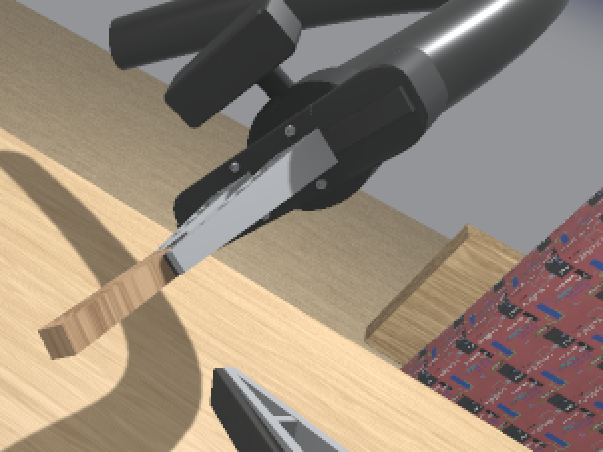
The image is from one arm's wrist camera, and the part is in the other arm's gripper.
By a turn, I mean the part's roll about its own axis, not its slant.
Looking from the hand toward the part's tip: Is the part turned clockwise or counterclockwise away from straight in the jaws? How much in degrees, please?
counterclockwise, 10 deg
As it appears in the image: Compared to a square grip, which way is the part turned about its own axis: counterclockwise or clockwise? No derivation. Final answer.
clockwise
